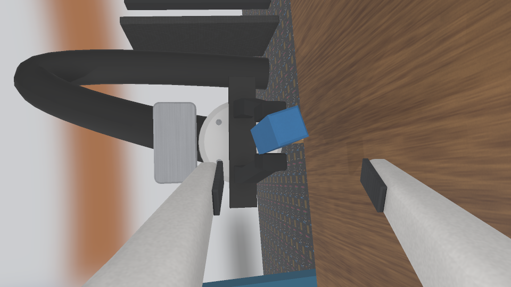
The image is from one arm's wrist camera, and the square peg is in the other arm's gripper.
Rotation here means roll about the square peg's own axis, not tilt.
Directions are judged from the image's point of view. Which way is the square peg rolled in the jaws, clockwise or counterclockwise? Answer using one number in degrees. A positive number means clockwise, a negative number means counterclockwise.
-18

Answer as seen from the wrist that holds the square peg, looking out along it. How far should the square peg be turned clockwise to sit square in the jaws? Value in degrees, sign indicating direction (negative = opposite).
-18

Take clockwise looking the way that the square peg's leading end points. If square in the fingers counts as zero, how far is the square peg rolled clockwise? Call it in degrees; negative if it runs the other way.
18

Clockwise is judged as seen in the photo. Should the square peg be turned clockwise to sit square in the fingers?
yes
